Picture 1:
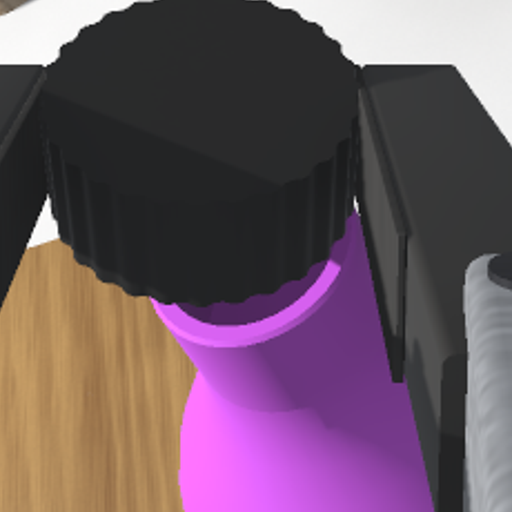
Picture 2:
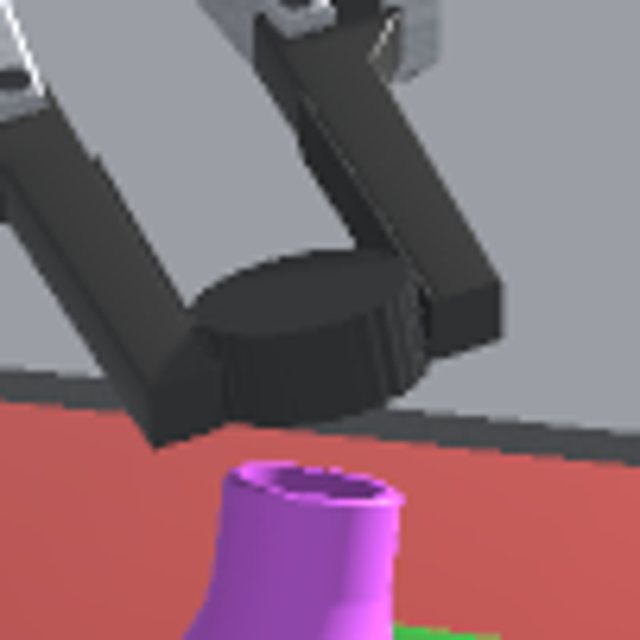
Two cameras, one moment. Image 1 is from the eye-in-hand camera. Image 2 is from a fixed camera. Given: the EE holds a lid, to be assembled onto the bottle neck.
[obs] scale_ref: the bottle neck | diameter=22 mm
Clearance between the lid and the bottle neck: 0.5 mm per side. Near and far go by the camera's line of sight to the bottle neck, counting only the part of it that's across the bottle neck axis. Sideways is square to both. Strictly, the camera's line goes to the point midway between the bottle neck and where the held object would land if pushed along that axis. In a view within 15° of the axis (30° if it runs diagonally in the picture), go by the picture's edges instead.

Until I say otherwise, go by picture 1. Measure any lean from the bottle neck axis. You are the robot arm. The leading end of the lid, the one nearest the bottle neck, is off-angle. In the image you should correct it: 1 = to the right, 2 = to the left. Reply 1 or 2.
1

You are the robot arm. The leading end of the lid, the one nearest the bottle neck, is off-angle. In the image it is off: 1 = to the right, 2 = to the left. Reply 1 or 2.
2

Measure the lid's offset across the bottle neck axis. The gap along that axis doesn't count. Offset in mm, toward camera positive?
1.9 mm

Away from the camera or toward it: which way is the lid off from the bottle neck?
toward
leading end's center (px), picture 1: (203, 188)
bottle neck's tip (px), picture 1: (248, 246)
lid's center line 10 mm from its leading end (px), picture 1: (200, 106)
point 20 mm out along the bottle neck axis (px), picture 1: (169, 116)
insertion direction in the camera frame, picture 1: [0.35, 0.69, 0.64]
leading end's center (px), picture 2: (318, 382)
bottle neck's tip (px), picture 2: (313, 482)
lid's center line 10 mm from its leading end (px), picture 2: (304, 306)
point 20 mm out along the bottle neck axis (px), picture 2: (333, 321)
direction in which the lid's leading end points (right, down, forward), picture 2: [0.18, 0.91, 0.36]
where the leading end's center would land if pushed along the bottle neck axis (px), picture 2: (306, 479)
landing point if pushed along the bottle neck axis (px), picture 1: (249, 263)

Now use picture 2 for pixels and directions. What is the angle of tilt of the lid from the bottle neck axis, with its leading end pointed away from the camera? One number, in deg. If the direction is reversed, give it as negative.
12.9

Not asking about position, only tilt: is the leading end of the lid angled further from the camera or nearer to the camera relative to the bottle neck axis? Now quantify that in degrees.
further, 12.9 degrees
